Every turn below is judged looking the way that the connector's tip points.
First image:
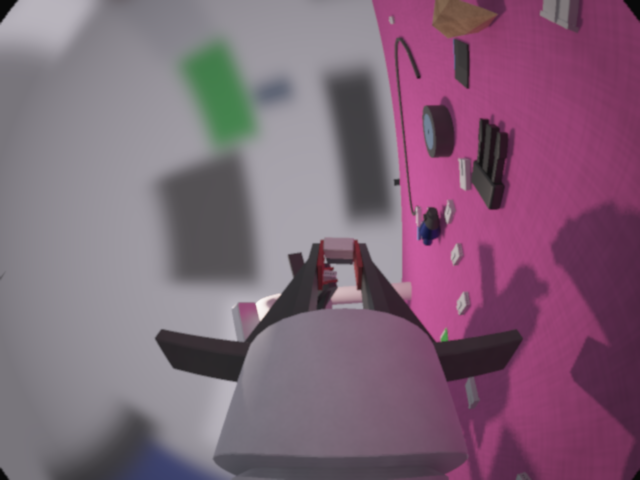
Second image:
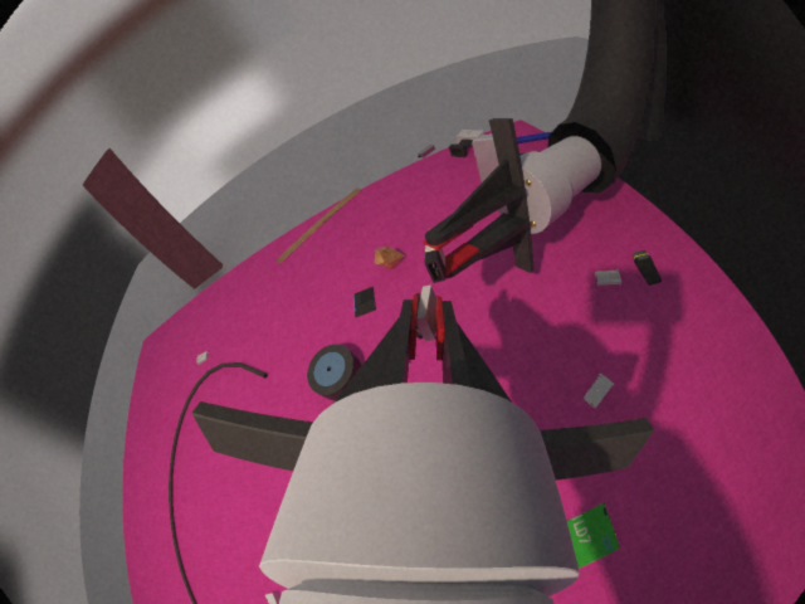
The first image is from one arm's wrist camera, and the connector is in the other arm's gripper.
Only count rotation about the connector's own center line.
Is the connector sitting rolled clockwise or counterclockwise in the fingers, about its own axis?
counterclockwise
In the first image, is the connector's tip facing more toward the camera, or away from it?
toward
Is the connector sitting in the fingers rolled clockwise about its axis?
no
